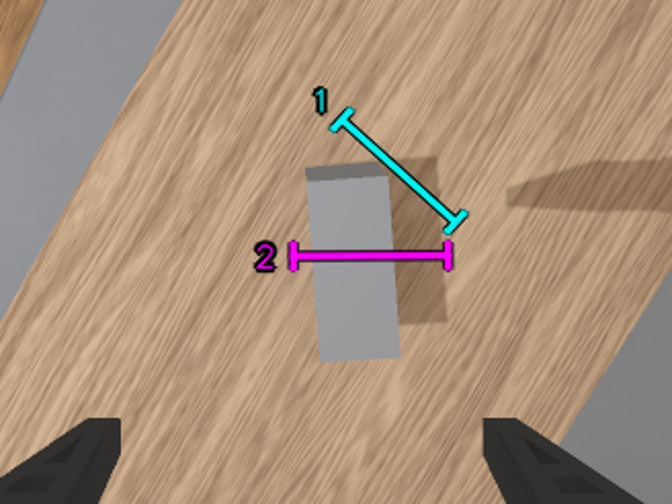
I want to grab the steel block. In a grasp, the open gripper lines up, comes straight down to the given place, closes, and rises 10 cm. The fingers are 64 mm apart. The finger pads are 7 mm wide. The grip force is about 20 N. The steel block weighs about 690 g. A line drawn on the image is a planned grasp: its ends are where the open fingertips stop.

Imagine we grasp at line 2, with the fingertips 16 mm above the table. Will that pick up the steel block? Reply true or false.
true
